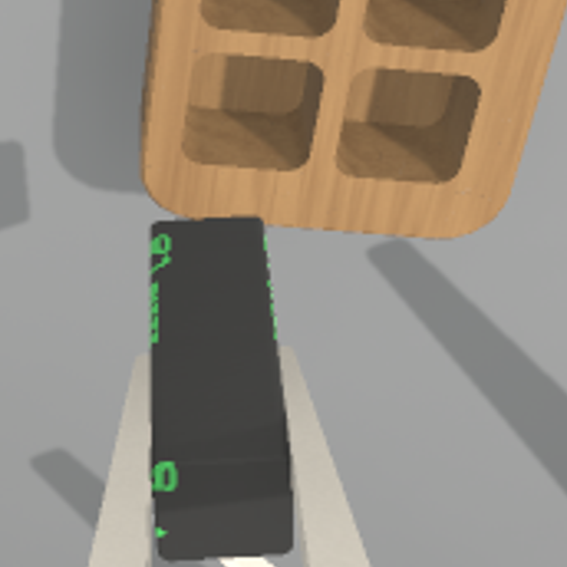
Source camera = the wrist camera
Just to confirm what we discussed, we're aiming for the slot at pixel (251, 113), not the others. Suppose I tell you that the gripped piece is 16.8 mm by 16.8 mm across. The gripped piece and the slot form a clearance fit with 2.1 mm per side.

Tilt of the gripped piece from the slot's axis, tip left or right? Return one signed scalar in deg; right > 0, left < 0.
-0.7
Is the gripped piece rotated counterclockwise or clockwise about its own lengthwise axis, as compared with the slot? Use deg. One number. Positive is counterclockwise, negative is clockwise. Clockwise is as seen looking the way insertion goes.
9.6
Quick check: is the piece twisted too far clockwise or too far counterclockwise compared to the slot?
counterclockwise
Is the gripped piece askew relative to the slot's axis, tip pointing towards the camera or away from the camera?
away
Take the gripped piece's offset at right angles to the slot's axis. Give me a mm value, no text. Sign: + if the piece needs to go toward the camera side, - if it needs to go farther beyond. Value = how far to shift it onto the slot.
9.2
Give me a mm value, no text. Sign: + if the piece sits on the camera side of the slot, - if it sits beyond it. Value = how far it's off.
-9.2
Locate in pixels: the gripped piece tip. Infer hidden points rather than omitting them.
[208, 263]
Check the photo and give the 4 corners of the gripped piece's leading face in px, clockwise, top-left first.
[151, 222], [261, 215], [263, 302], [158, 309]
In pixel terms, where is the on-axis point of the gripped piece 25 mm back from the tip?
[215, 371]
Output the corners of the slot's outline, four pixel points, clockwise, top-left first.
[193, 50], [328, 62], [306, 173], [179, 162]
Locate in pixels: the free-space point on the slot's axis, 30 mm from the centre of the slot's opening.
[262, 228]
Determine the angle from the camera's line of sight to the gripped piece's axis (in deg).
35.8
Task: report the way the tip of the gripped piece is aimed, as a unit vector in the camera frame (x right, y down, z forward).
[-0.03, -0.58, 0.81]
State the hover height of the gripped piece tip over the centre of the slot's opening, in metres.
0.0257
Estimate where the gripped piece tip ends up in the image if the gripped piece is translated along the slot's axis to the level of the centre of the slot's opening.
[204, 164]
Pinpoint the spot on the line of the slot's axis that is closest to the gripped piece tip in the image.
[260, 210]
